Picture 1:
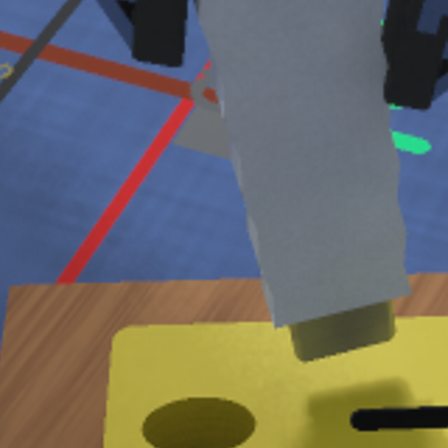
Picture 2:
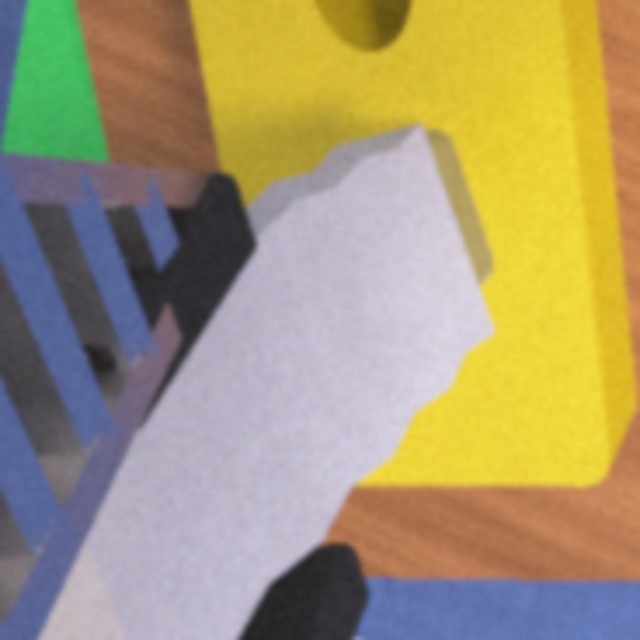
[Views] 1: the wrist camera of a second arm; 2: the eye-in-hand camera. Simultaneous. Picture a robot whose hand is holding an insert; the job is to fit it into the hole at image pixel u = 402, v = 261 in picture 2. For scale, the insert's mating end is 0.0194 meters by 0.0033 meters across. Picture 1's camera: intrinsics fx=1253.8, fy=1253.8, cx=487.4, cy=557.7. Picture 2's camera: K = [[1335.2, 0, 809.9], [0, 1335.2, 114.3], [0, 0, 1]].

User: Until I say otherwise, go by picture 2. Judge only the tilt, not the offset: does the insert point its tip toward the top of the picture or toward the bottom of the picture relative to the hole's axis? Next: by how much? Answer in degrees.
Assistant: Down, 3.7°
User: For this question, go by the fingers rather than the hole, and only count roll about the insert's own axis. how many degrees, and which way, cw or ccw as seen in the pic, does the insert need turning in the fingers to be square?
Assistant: 13.5° cw
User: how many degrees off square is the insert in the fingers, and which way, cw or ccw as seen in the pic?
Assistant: 13.5° ccw
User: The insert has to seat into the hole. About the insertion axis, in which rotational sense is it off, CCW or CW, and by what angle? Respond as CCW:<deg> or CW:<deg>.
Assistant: CCW:13.2
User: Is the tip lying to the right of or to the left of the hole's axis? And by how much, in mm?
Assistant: Right, 11.4 mm
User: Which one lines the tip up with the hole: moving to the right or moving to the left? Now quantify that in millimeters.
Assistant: Left, 11.4 mm
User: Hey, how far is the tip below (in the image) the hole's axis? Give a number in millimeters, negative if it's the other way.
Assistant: -11.2
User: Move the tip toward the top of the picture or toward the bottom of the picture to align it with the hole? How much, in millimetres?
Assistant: Down, 11.2 mm
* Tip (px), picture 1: (346, 345)
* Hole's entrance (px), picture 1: (406, 418)
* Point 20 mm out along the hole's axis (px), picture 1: (405, 349)
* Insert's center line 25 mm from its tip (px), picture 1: (329, 248)
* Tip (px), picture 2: (461, 202)
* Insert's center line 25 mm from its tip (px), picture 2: (379, 271)
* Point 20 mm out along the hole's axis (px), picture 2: (335, 328)
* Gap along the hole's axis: 7.3 mm
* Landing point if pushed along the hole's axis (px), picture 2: (481, 182)
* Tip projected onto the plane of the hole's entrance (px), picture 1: (348, 370)
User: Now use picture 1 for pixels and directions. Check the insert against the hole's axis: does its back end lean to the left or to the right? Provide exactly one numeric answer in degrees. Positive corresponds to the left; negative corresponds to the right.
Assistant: 3.7
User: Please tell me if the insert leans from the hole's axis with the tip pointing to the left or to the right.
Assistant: Right
